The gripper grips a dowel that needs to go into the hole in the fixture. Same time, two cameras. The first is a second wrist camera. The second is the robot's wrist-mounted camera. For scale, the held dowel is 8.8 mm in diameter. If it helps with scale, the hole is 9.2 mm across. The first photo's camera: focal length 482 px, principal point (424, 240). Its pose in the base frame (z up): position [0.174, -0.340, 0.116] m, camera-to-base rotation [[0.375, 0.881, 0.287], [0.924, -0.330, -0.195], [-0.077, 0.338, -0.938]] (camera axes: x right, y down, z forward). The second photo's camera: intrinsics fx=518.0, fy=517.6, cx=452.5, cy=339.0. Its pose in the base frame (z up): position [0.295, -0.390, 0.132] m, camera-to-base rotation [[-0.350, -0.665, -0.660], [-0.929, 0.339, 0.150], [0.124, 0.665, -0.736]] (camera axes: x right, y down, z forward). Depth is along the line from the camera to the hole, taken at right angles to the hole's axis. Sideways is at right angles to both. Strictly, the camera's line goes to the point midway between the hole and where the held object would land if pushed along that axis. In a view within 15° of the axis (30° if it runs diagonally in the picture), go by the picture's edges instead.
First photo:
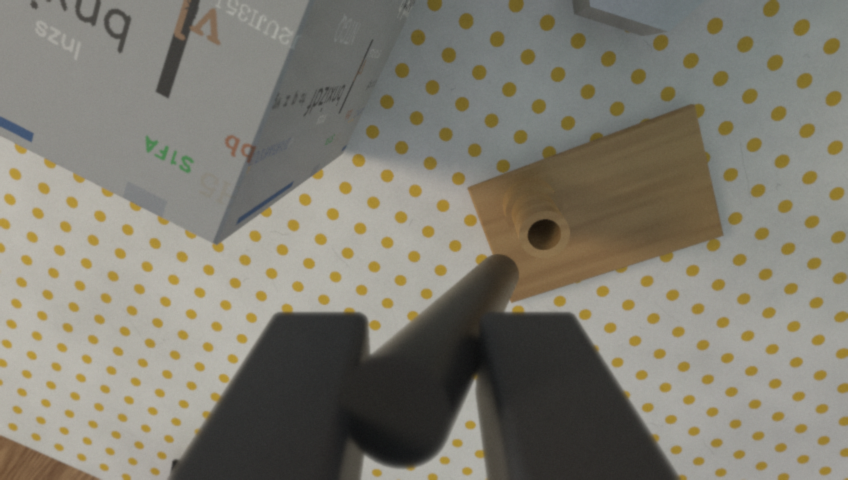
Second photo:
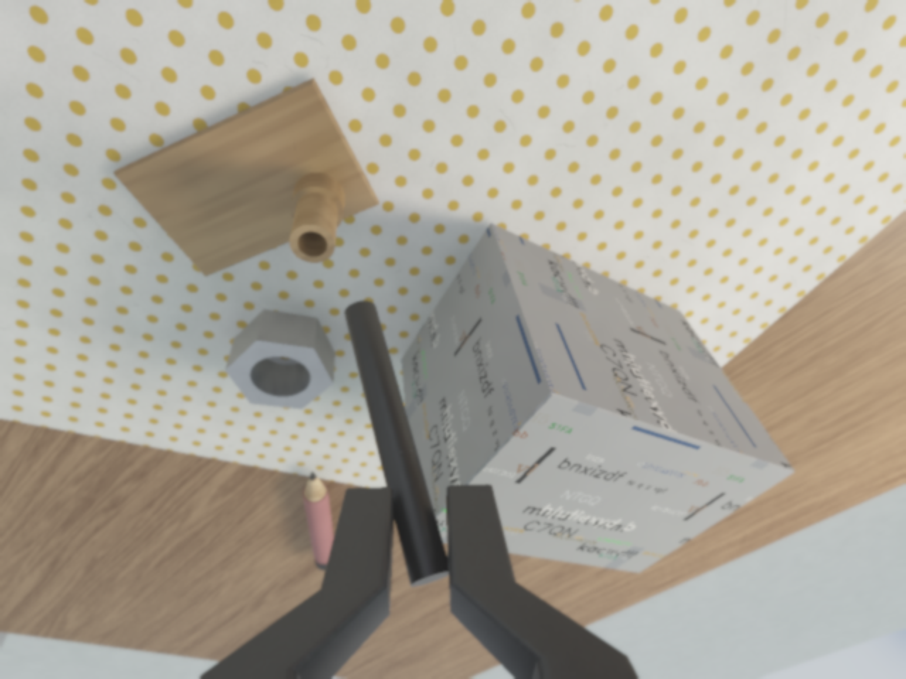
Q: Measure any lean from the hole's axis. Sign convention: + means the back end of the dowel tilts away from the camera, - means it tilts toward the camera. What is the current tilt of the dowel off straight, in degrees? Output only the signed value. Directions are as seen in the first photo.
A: -18
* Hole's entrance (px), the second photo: (312, 244)
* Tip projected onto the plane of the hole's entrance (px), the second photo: (361, 247)
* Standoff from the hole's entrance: 32.4 mm
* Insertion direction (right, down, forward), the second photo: [-0.12, -0.67, 0.74]

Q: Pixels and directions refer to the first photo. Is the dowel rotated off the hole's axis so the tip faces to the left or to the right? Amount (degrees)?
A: 5° right
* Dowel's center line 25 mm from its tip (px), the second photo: (381, 389)
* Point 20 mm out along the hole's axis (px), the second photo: (307, 281)
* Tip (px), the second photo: (360, 310)
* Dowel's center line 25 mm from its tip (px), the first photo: (481, 296)

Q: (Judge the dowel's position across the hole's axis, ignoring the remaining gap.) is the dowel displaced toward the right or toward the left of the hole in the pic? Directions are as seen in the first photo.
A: toward the left
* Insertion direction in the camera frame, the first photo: [0.08, -0.34, 0.94]
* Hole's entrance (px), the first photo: (544, 234)
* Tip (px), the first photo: (498, 274)
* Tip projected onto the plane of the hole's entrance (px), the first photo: (490, 227)

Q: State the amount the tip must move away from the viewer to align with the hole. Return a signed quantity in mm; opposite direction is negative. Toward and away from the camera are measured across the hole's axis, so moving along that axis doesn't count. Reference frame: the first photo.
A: 7.0

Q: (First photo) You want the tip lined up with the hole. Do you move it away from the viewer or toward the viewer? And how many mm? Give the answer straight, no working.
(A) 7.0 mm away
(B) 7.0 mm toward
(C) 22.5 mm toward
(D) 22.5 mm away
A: A
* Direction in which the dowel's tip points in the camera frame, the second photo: [-0.30, -0.81, 0.51]
